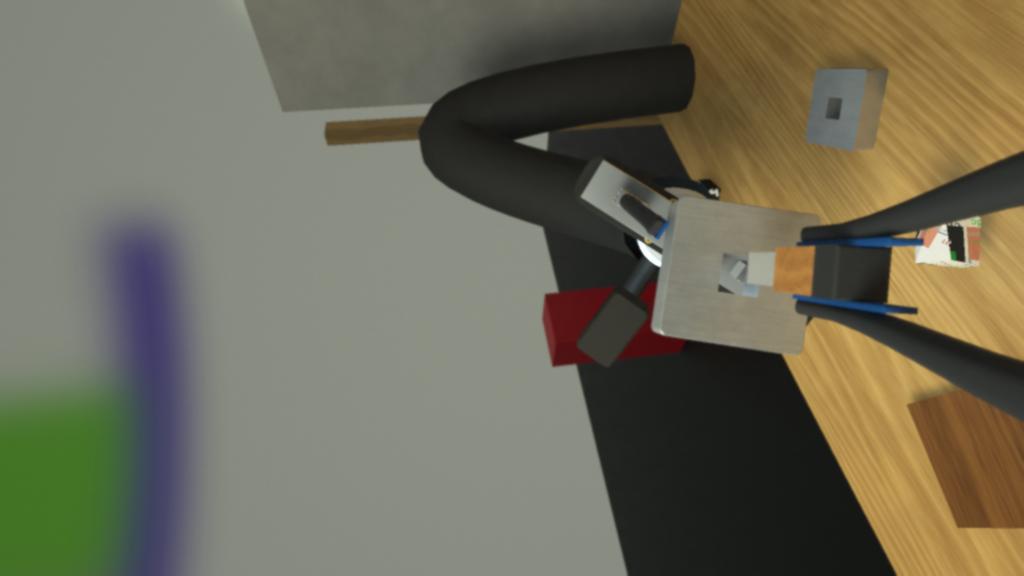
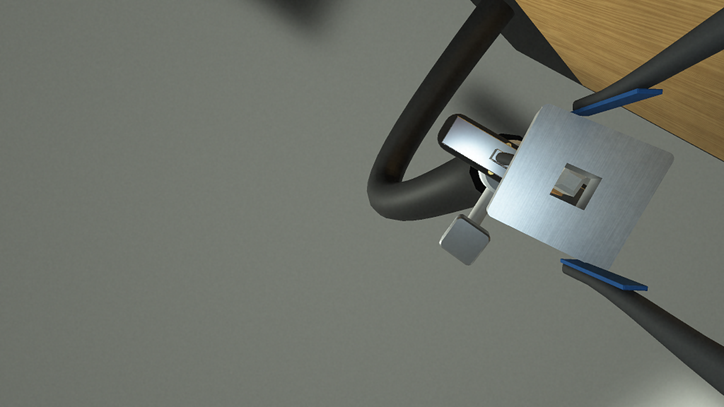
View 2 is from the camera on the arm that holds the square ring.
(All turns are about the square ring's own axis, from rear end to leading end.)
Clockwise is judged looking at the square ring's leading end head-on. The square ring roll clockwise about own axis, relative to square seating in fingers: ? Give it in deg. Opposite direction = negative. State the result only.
-24
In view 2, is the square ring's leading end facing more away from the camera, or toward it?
away
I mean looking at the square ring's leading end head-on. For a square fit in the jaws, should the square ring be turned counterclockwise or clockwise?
clockwise
